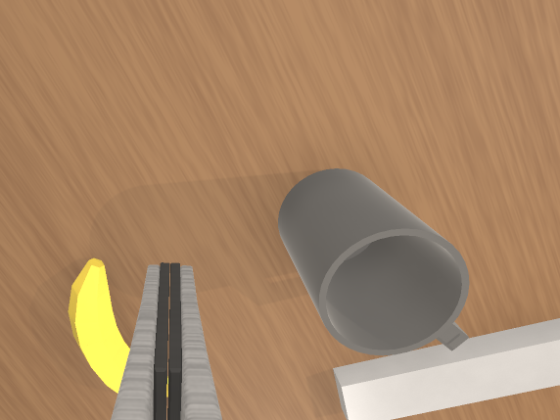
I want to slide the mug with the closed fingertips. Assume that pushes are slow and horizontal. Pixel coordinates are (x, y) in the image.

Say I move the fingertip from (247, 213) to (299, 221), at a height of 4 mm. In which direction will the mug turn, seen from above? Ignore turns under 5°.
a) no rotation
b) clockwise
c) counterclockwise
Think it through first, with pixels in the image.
In the image, it goes mostly right.
The center of mass is at (360, 252). Projected to the push's height, it's at (339, 226).
The push's line passes through the center of mass.
Pushing right, through the center of mass, slides it with almost no turn.
Answer: a
